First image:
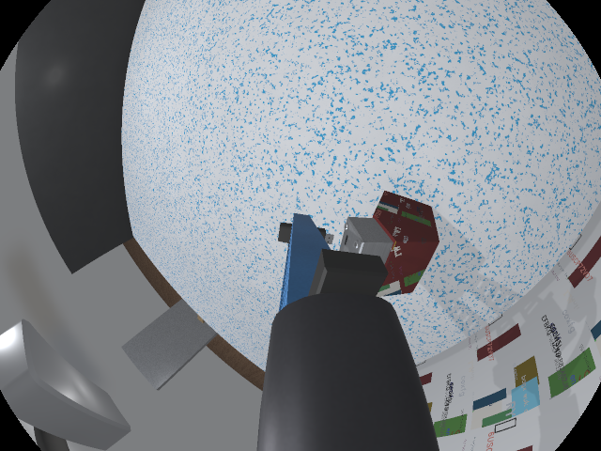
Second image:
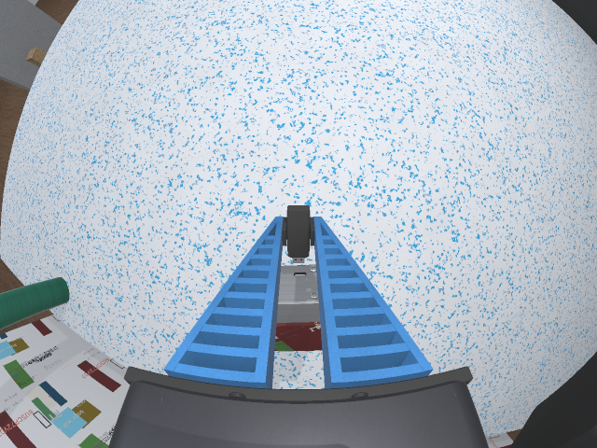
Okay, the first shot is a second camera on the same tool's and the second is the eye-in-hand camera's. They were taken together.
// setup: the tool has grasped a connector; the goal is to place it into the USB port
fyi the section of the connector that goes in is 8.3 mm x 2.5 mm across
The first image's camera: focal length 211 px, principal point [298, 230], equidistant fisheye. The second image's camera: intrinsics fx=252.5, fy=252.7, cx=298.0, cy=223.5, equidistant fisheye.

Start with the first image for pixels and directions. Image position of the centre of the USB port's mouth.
[346, 240]
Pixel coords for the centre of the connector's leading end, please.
[332, 239]
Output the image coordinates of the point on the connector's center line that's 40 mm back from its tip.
[279, 231]
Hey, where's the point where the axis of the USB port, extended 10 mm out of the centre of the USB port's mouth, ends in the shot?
[333, 239]
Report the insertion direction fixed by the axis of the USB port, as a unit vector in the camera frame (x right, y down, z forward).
[0.99, 0.03, 0.14]
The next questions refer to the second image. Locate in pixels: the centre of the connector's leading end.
[298, 262]
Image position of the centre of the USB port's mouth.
[300, 274]
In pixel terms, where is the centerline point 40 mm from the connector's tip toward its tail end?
[298, 208]
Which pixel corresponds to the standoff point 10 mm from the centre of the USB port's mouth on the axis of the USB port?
[299, 263]
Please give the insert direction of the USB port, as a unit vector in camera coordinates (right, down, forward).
[0.07, 0.81, 0.59]
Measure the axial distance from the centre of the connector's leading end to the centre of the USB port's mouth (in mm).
10.6 mm
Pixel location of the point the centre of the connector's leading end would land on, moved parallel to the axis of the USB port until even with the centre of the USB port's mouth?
[299, 273]
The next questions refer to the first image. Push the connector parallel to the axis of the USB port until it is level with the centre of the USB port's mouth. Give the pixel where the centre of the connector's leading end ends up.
[345, 239]
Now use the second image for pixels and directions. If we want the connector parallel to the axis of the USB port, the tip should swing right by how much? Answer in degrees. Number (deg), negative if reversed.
5
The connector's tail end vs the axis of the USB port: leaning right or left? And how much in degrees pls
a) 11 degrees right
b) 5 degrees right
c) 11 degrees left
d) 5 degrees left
b
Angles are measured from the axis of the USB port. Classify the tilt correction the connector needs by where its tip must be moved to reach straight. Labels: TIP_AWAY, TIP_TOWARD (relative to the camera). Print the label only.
TIP_AWAY
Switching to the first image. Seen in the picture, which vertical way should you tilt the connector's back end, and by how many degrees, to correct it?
Down, 7°
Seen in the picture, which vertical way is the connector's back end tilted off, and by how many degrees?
Up, 7°
